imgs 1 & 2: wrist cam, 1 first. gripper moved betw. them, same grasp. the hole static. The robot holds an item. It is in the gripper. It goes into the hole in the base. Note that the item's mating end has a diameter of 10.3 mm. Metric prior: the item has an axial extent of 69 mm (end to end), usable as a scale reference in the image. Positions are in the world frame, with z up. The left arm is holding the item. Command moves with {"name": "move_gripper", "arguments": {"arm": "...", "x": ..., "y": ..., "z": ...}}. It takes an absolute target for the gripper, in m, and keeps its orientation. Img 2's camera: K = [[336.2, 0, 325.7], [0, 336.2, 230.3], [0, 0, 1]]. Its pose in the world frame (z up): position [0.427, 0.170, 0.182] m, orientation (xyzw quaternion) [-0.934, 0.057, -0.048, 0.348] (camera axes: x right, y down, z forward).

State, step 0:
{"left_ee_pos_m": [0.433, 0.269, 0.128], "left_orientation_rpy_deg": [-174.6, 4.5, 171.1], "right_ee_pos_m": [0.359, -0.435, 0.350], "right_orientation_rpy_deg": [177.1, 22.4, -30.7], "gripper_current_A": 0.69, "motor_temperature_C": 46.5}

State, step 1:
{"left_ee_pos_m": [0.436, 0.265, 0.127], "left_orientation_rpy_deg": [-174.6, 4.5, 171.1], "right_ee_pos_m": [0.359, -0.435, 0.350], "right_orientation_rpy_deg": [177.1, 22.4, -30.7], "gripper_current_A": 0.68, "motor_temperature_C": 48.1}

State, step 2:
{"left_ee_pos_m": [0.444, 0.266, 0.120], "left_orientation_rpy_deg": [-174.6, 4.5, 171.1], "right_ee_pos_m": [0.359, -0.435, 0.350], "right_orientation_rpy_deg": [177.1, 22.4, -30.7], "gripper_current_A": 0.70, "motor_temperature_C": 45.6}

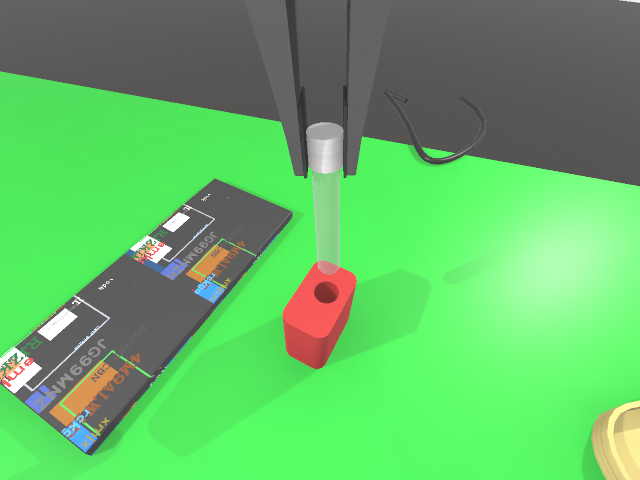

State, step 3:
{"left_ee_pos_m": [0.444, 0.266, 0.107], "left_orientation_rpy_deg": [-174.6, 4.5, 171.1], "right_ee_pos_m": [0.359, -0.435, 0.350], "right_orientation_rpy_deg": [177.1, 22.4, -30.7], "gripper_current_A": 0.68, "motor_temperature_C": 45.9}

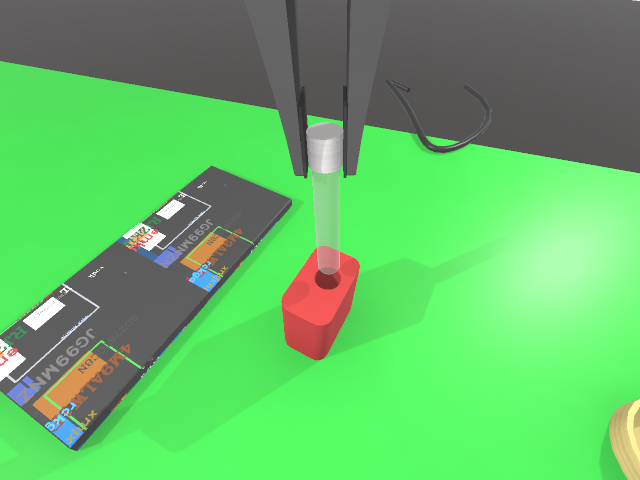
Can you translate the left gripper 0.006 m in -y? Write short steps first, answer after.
Now at [0.444, 0.266, 0.107]
Move by [0.000, -0.006, 0.000]
x: 0.444 + 0.000 = 0.444
y: 0.266 - 0.006 = 0.260
z: 0.107 + 0.000 = 0.107
Final answer: {"name": "move_gripper", "arguments": {"arm": "left", "x": 0.444, "y": 0.260, "z": 0.107}}
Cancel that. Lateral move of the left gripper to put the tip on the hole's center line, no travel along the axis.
{"name": "move_gripper", "arguments": {"arm": "left", "x": 0.444, "y": 0.265, "z": 0.107}}
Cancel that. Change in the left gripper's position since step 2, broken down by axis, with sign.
[0.000, 0.000, -0.013]
